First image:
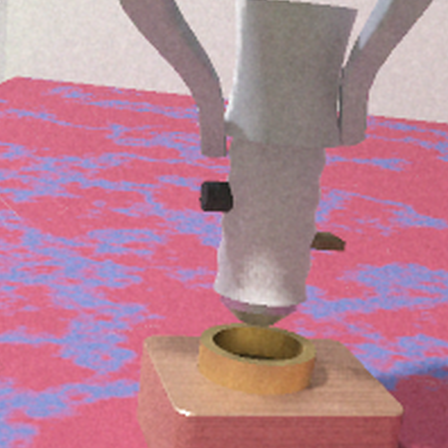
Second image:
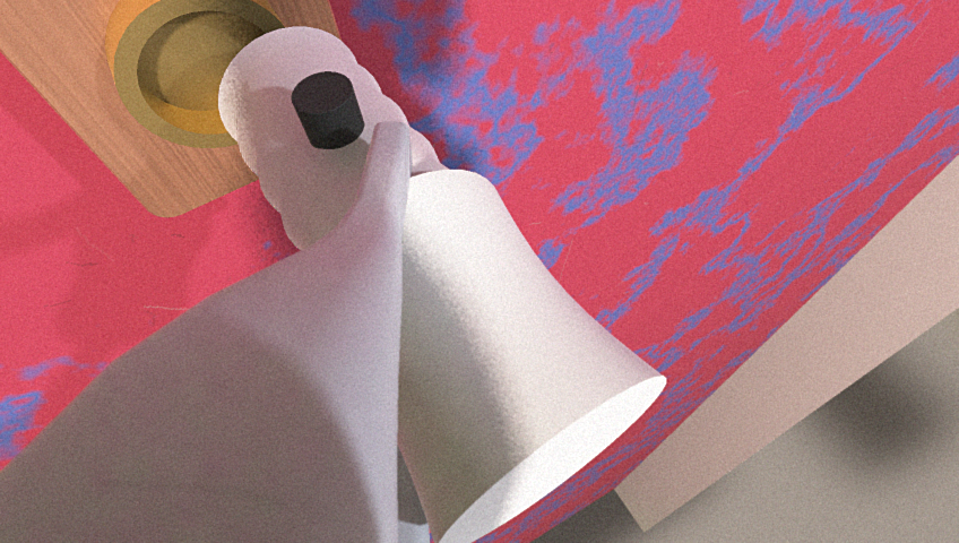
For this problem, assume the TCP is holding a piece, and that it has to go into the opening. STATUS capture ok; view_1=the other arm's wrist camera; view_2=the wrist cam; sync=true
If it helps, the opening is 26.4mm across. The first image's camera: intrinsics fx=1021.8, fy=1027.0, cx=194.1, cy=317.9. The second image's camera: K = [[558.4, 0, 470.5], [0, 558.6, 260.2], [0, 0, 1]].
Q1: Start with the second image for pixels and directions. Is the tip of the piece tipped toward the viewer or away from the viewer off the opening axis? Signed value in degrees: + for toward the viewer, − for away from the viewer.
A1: 0.9

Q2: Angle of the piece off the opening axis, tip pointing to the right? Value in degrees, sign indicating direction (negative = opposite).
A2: -2.8

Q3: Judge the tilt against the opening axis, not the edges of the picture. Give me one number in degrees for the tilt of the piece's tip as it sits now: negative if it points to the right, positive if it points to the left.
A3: +2.8°

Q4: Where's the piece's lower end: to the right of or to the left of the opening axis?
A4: right

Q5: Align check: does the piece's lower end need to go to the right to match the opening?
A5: no

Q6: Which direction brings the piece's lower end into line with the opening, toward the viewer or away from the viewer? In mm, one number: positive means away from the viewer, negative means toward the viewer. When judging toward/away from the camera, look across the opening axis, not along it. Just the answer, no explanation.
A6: -2.5

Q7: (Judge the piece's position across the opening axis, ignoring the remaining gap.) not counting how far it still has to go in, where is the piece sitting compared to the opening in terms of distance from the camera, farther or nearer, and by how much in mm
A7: farther, 2.5 mm
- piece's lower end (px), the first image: [256, 320]
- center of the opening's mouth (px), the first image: [258, 343]
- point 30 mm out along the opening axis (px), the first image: [271, 242]
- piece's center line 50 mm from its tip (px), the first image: [277, 151]
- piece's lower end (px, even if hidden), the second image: [277, 73]
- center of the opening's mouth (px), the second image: [214, 77]
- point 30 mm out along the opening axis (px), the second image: [262, 174]
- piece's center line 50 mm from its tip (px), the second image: [397, 242]
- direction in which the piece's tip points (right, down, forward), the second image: [-0.54, -0.69, 0.48]
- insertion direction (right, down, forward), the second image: [-0.50, -0.71, 0.50]
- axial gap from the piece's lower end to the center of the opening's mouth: 3.1 mm
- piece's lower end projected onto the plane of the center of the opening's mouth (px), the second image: [272, 64]
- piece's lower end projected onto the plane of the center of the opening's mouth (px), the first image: [255, 329]

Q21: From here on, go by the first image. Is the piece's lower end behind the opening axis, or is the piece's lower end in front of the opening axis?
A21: behind

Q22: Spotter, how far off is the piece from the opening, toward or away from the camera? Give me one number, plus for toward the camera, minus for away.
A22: -11.2 mm
